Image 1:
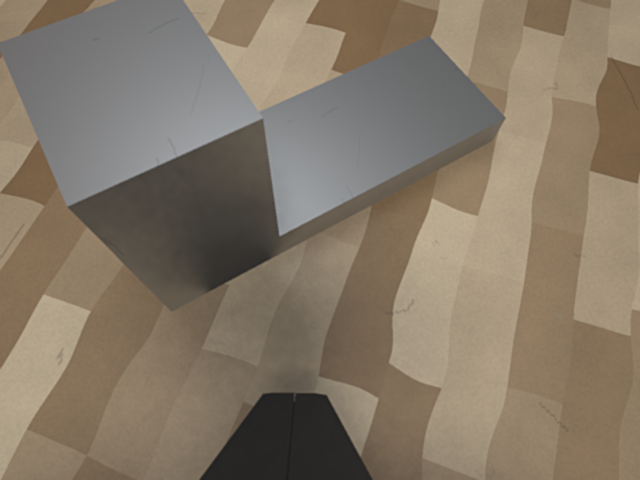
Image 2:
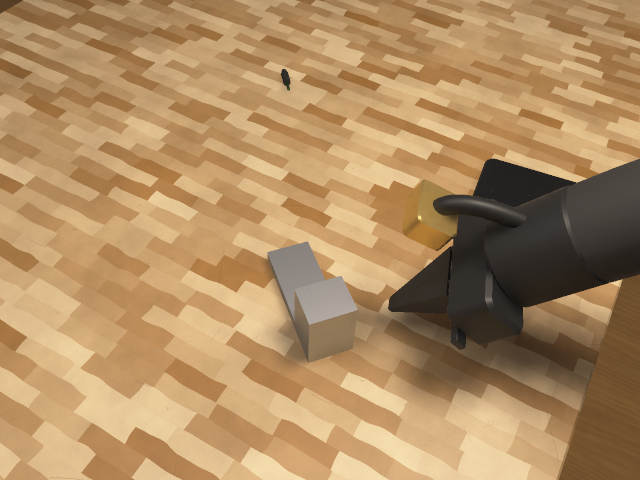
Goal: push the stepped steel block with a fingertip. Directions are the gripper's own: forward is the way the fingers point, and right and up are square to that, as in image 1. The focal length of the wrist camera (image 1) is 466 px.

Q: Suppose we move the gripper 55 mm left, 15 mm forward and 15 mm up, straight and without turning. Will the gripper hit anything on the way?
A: No.
